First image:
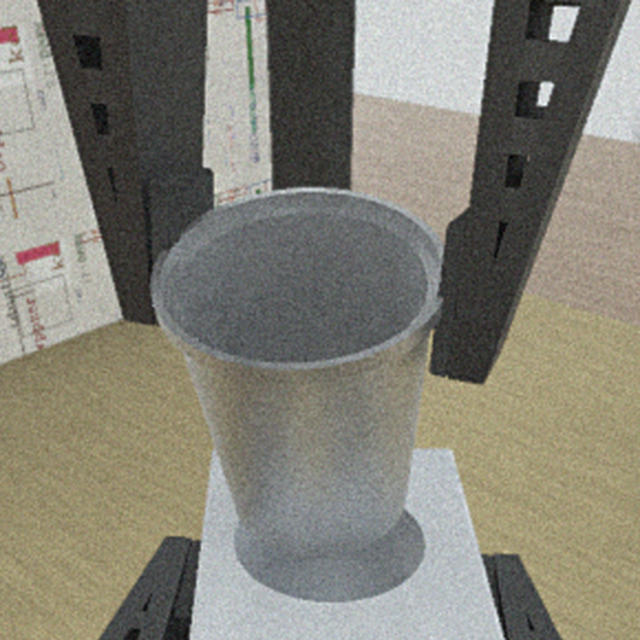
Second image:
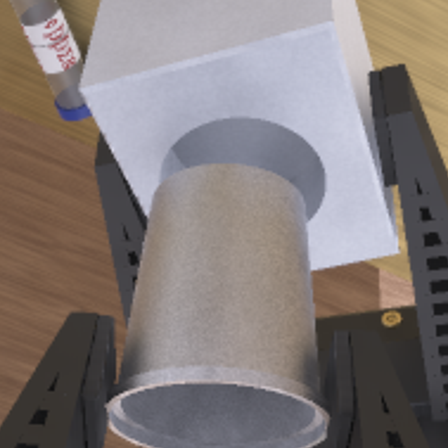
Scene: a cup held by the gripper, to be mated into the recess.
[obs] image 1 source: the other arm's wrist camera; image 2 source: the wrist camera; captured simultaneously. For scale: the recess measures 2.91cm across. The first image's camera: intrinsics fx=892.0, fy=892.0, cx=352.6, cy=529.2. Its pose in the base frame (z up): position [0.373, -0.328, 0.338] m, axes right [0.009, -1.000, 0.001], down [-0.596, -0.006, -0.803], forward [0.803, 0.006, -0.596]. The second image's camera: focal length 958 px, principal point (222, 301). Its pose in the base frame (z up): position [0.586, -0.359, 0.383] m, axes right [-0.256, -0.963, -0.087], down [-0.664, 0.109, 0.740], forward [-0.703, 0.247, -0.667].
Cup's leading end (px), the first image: (320, 488)
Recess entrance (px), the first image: (329, 538)
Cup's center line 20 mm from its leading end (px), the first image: (311, 387)
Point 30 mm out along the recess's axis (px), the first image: (335, 357)
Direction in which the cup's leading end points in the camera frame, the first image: [0.03, 0.62, 0.78]
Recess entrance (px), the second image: (242, 185)
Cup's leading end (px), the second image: (228, 208)
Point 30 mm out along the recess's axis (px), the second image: (236, 314)
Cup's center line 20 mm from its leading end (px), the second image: (223, 315)
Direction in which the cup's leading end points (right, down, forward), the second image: [0.05, -0.89, 0.46]
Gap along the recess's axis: 8 mm
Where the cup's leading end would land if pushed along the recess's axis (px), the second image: (230, 178)
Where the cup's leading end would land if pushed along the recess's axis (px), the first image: (319, 530)
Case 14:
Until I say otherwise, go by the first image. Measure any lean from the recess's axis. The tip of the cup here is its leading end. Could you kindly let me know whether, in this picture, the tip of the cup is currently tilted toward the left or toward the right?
The tip is tilted toward the right.
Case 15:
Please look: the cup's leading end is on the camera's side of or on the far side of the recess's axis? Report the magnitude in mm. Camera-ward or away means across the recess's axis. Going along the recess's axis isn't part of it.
2 mm to the far side
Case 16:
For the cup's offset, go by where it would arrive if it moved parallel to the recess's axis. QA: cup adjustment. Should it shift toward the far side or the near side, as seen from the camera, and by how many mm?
Near side, 2 mm
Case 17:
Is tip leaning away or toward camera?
away
